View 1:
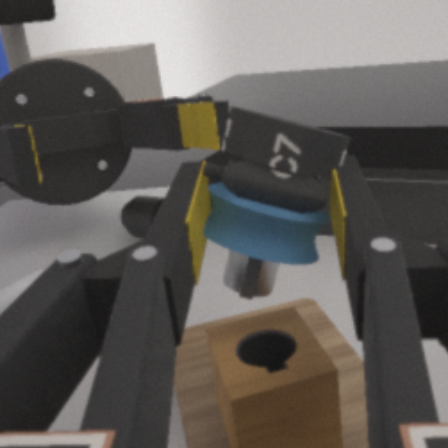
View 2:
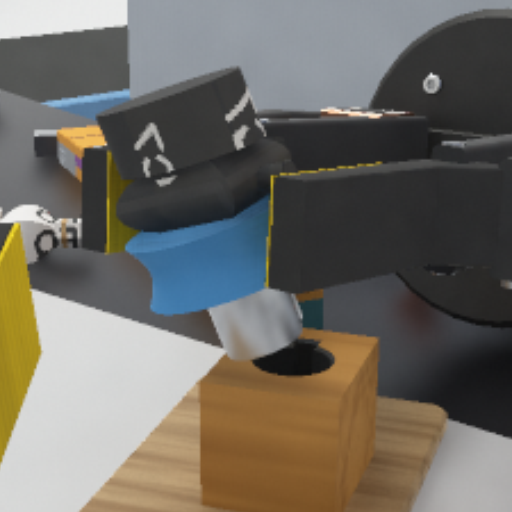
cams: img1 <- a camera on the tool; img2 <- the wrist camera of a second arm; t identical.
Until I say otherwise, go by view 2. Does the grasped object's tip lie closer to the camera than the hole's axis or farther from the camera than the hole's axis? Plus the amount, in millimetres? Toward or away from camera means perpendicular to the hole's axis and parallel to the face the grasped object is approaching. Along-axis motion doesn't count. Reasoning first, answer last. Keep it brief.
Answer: View 2: tip at [266, 342], hole at [293, 358]
View 1: tip at [247, 286], hole at [266, 347]
Let g be the gap along the axis, d the offset away from view 2's camera, and s the offset to the right in view 2
s ≈ -5.1 mm
In view 2 it looks 2.8 mm out along the axis: 0.91 g + 0.41 d = 2.8
In view 1 it looks 17.3 mm out along the axis: 0.81 g - 0.5 d - 0.29 s = 17.3
Solving: g = 10.0 mm, d = -15.4 mm
So: Closer, 15.4 mm

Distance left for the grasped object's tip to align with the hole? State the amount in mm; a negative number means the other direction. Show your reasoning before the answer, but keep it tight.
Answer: Tip at [266, 342], hole at [293, 358]
Gap along the axis ≈ 9.9 mm
Pushed straight in, it lands at [265, 392]
Its miss has a component of 27.0 px left
Scale that way ≈ 5.29 px/mm
Offset = 27.0 / 5.29 = 5.1 mm
So: -5.1

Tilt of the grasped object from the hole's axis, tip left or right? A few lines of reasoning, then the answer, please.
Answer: Tip at [266, 342]
30 mm back along its center line: [204, 189]
If it were straight, that would be at [267, 181]
The difference has a component of 63.8 px left
At about 5.8 px/mm, that's 63.8 / 5.8 = 11.0 mm
Its top leans asin(11.0 / 30) = 22° that way, so its tip points right
So: Right

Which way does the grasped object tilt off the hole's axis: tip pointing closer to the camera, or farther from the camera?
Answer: Closer

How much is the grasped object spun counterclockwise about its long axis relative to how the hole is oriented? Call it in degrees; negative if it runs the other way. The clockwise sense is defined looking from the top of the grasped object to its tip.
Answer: -19
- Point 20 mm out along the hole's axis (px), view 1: [258, 280]
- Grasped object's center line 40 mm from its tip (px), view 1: [283, 150]
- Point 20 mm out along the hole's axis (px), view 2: [294, 261]
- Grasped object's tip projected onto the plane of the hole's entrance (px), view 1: [250, 316]
